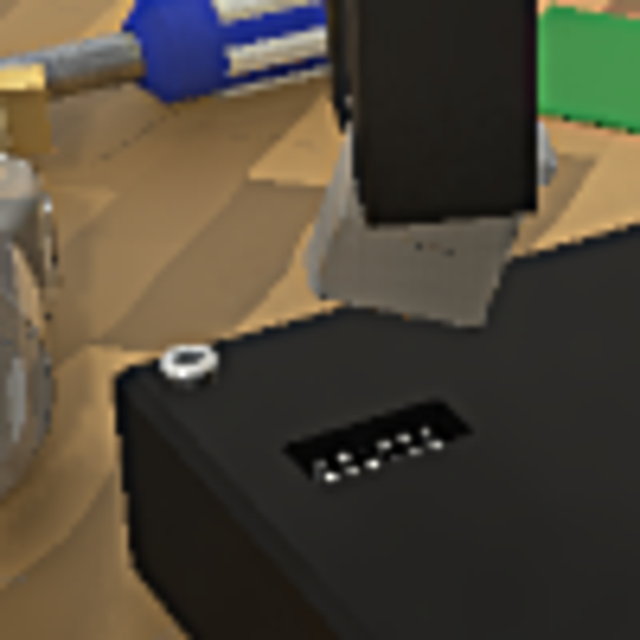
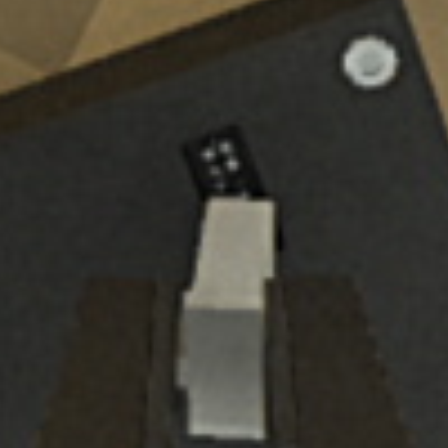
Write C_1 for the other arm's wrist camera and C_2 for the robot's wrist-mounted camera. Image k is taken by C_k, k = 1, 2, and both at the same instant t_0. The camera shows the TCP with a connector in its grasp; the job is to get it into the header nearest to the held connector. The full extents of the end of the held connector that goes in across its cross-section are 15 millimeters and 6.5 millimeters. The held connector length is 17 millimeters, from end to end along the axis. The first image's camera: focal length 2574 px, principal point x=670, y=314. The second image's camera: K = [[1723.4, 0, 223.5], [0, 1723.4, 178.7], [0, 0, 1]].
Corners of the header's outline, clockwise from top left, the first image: x=278, y=446, x=438, y=397, x=477, y=432, x=315, y=484

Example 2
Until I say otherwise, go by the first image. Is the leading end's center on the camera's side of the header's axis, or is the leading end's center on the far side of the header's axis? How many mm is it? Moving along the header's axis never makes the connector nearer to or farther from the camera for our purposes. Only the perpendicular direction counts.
Far side, 0.9 mm

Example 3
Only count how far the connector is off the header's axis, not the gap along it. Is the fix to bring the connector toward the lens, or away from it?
Toward the lens, 0.9 mm.
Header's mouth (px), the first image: x=378, y=439
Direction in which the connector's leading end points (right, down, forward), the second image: [0.10, -0.60, 0.79]
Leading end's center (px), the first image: x=391, y=293

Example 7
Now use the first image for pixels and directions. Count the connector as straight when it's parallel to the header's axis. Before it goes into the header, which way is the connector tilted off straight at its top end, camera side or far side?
Camera side

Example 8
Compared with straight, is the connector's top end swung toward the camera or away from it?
The top end is swung toward the camera.
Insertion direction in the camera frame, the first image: [-0.01, 0.87, 0.49]
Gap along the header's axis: 13.8 mm

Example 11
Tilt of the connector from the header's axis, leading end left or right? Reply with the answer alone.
Left

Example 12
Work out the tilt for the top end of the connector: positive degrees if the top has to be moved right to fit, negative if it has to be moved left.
-20°
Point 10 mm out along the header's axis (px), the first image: x=373, y=339
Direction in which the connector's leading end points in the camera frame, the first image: [-0.35, 0.80, 0.49]
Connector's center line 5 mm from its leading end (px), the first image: x=409, y=245

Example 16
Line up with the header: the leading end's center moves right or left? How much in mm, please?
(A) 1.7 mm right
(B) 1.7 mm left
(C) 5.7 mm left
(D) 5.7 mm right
B

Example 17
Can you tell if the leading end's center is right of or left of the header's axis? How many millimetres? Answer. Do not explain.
Right, 1.7 mm
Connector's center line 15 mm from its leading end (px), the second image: x=227, y=357

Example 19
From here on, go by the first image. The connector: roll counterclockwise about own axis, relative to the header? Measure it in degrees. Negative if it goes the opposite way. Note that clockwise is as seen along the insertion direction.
-20

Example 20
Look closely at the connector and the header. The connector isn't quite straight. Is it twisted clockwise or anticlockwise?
clockwise
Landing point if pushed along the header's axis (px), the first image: x=397, y=432
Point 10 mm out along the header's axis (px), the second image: x=234, y=227
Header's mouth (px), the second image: x=233, y=196
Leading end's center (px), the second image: x=242, y=256
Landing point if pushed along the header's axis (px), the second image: x=240, y=211
